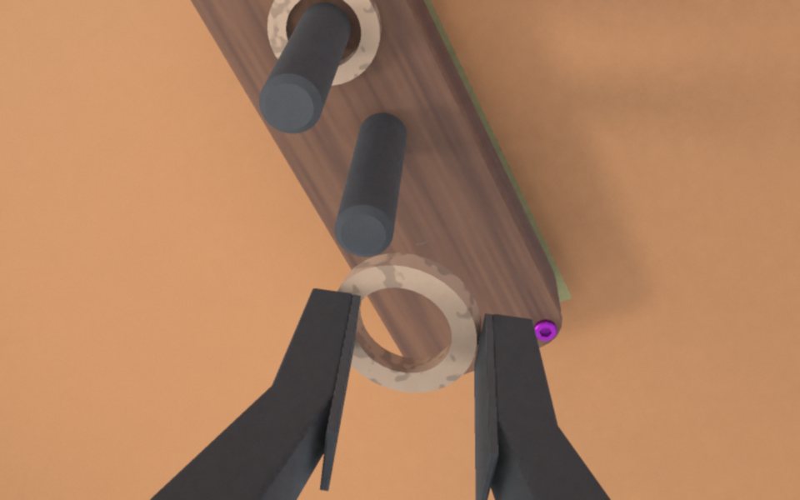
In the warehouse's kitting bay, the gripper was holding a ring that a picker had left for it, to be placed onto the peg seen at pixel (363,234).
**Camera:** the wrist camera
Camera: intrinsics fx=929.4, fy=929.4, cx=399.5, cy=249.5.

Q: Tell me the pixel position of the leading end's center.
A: (408, 317)
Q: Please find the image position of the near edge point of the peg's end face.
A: (365, 214)
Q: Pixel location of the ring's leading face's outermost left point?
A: (337, 298)
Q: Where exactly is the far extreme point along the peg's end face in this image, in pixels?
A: (360, 254)
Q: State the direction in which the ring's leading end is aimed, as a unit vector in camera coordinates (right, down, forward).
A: [0.25, -0.48, 0.84]
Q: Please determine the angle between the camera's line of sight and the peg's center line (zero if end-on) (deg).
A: 29.4
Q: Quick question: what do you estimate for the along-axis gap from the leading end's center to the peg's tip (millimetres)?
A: 24.9
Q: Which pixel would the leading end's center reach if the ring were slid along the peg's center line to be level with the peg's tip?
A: (415, 243)
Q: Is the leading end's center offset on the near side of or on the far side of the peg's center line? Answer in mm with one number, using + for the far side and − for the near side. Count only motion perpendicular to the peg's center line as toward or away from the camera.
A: 0.2
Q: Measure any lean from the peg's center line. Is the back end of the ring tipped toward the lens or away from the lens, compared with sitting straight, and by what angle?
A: Away from the lens, 1.5°
